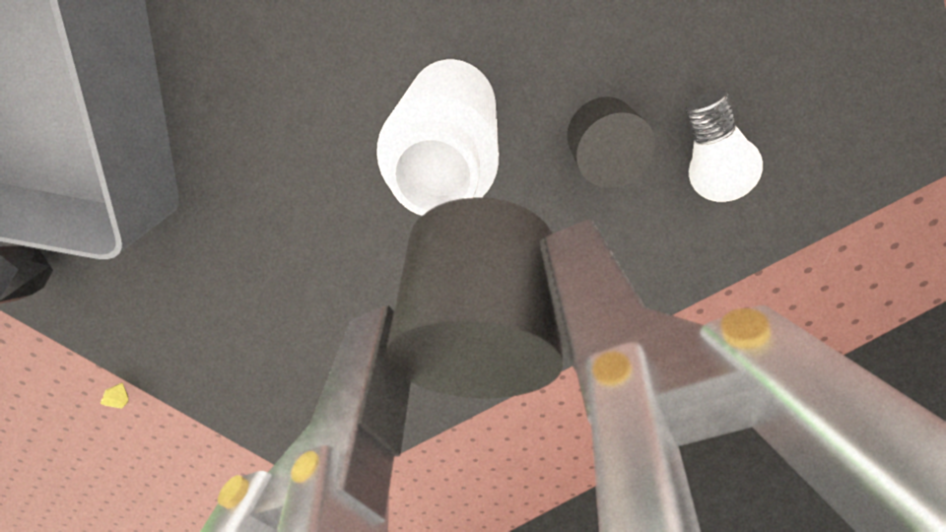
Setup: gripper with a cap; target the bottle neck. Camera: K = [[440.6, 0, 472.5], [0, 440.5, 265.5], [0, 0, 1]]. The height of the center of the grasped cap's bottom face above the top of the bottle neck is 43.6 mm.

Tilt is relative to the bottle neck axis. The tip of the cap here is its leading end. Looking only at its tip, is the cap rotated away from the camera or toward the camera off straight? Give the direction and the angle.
Toward the camera, 19°

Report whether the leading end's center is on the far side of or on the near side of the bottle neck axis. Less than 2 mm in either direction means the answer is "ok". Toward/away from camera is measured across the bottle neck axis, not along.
near side

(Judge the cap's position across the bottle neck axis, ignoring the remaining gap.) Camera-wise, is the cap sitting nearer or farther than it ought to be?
nearer

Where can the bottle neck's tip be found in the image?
(433, 177)

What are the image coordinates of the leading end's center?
(481, 249)

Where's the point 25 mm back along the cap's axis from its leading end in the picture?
(474, 349)

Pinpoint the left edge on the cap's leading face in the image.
(409, 239)

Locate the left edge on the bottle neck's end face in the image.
(388, 170)

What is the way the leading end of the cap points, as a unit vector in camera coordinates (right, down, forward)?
[0.06, -0.79, 0.61]

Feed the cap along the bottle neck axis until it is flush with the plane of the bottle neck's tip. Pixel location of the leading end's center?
(483, 175)

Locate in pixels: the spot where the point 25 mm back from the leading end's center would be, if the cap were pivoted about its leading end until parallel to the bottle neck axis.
(480, 321)
